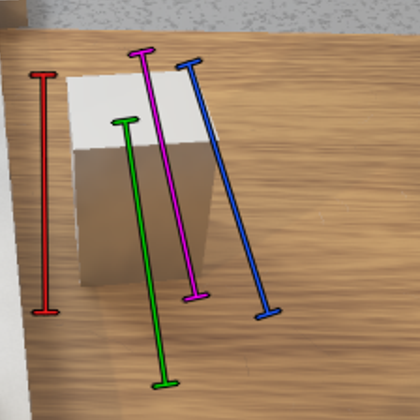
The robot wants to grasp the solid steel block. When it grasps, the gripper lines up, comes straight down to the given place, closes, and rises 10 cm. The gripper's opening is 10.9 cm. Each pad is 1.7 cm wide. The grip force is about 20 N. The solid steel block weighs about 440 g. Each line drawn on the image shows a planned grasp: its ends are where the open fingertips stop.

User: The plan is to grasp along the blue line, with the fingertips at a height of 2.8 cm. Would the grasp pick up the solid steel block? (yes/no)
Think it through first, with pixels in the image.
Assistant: Open fingertips: [188, 63] and [268, 314]
Way in: clear.
The fingers overlap it by 2.1 cm from their tips.
Width at the pads: 3.2 cm
Once gripped, the pads press on it head-on.
Weight: about 440 g
Center of mass: [135, 180], 1.7 cm horizontally from the middle of where it's gripped
The pads can hold that.
Answer: yes
